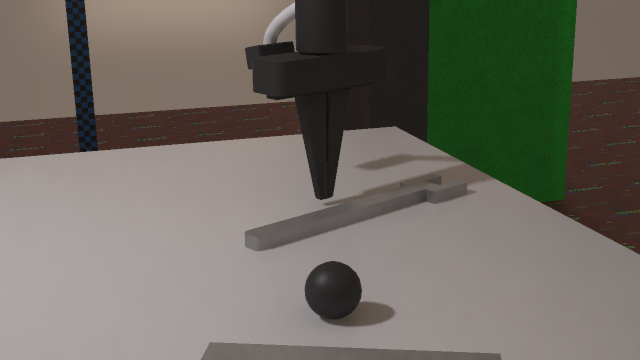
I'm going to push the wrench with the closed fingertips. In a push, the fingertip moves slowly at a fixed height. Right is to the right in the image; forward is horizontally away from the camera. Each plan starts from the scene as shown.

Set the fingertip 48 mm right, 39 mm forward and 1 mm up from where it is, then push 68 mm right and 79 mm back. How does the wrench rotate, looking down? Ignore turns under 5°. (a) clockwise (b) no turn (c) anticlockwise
a

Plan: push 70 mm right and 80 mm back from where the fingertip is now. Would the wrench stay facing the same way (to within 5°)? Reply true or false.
false

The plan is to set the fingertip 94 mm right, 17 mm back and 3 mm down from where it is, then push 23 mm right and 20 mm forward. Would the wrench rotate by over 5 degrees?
No

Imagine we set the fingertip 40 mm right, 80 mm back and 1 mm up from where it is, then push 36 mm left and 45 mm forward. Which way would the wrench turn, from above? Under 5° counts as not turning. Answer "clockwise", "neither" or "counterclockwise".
clockwise

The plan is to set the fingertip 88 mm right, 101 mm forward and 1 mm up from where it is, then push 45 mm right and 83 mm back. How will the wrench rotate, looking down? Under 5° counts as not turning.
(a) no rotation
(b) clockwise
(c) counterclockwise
b

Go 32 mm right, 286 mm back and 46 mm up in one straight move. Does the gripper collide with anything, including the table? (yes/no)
no
